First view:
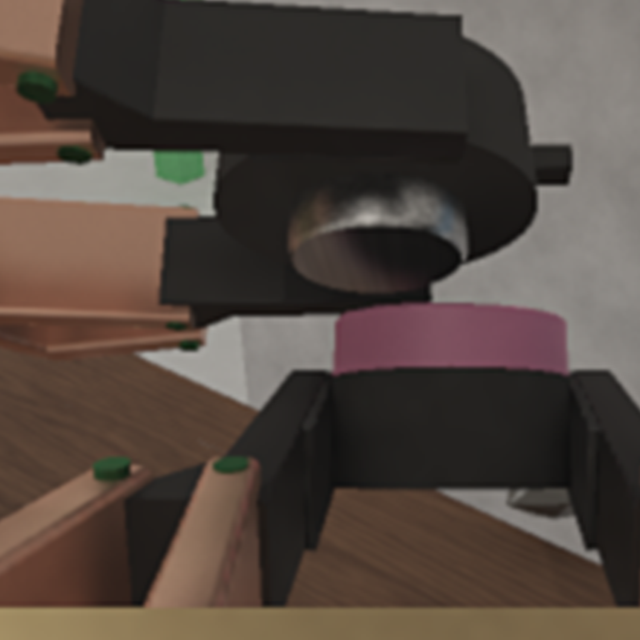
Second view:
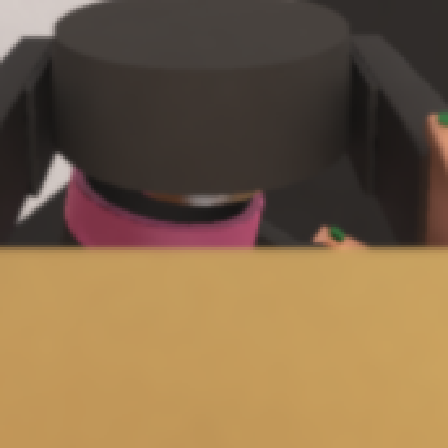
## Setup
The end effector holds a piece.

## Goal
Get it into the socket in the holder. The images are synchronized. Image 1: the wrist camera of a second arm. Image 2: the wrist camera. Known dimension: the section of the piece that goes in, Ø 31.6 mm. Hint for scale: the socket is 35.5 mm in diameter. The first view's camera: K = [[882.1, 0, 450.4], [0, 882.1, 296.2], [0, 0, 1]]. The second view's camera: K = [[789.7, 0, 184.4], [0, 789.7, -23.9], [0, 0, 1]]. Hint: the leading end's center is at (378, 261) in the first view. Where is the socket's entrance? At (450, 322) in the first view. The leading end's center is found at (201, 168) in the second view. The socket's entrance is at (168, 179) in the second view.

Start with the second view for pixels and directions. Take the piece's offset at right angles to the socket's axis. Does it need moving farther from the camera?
Yes.

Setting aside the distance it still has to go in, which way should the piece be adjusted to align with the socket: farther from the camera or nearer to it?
Farther

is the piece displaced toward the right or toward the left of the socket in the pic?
toward the right

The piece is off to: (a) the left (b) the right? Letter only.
b

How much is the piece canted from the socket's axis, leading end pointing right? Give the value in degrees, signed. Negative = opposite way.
10

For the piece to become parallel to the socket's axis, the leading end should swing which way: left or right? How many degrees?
Left, 10°

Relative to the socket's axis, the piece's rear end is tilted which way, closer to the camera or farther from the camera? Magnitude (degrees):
Closer, 2°

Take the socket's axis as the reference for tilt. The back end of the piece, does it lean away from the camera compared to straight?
No
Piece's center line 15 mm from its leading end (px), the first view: (377, 186)
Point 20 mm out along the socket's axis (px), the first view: (450, 216)
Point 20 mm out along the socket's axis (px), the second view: (183, 93)
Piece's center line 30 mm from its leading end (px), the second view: (200, 22)
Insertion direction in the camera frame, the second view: [-0.17, 0.97, 0.19]
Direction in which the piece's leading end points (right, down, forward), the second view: [0.01, 0.98, 0.21]
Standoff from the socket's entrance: 9.9 mm
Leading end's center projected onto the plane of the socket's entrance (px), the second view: (192, 213)
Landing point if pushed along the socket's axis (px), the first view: (377, 316)

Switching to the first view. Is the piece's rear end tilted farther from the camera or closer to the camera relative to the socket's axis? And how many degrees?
Farther, 10°

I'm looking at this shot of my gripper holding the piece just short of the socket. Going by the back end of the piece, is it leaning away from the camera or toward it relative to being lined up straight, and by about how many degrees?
Away from the camera, 10°
